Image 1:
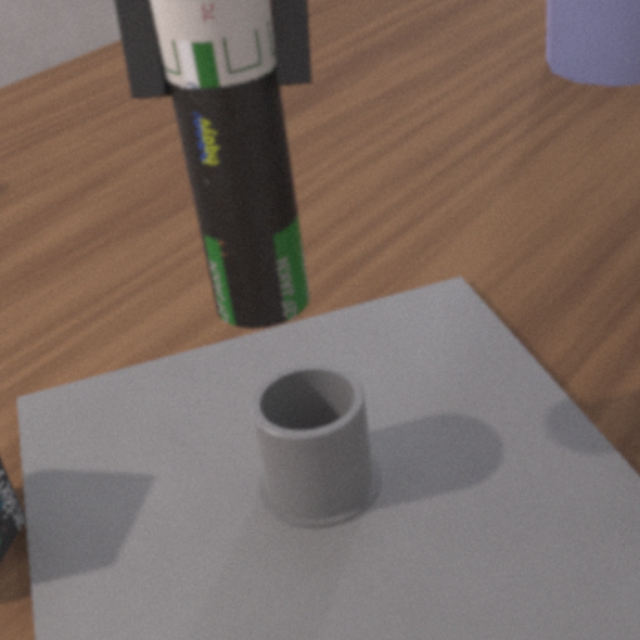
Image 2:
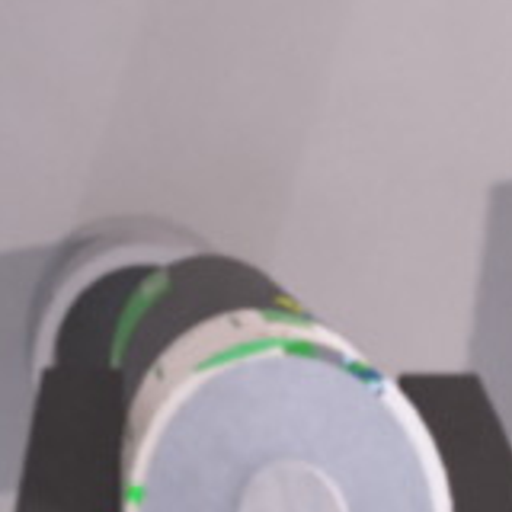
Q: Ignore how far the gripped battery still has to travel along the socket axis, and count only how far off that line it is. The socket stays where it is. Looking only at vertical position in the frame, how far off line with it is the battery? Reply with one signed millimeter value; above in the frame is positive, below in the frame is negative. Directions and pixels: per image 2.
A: +4.7 mm
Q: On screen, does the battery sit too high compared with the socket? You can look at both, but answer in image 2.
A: Yes
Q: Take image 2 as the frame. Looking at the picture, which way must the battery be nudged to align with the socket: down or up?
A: Down
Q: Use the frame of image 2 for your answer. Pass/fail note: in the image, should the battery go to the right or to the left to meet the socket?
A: To the left
